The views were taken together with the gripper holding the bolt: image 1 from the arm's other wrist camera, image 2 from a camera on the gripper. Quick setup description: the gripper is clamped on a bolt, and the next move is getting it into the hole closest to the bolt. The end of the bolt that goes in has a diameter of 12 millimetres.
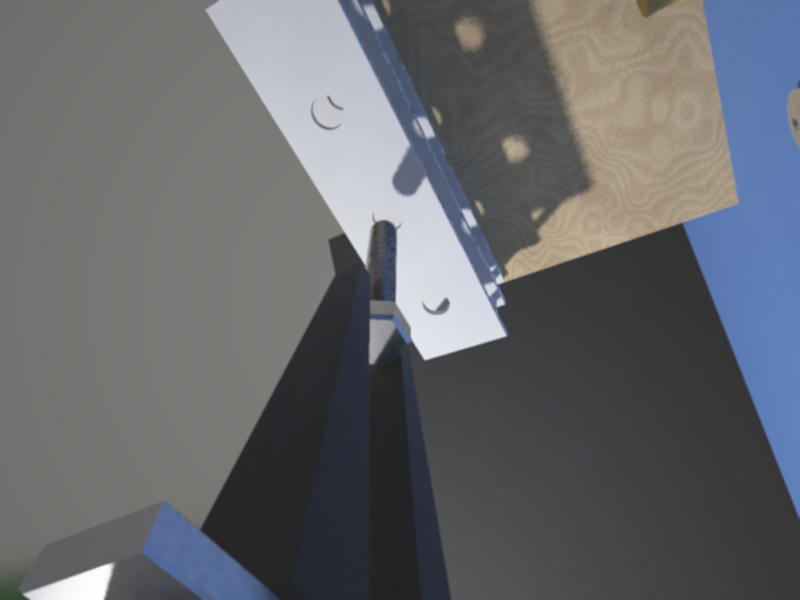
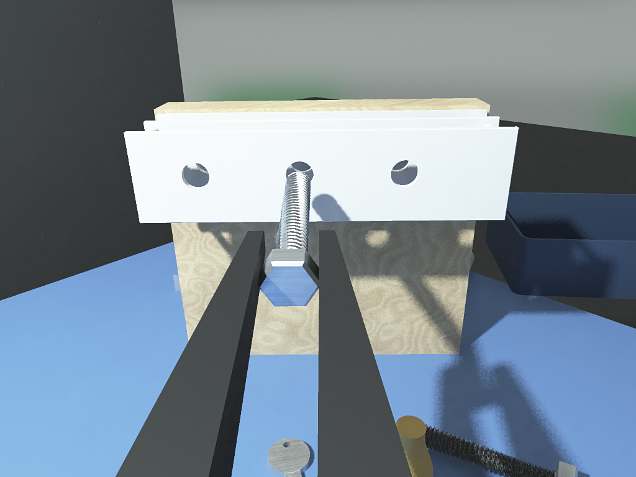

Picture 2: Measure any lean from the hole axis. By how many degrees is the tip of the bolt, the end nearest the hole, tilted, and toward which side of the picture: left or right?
2° to the left
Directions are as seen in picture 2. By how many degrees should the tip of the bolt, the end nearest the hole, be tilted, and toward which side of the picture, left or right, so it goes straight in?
2° to the right
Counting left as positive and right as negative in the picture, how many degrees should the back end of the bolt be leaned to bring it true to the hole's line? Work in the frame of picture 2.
2°
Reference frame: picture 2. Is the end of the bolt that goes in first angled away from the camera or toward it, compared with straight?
toward
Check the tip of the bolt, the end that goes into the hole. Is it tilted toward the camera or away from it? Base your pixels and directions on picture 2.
Toward the camera
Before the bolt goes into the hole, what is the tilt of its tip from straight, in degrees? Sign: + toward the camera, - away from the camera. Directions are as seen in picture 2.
+8°
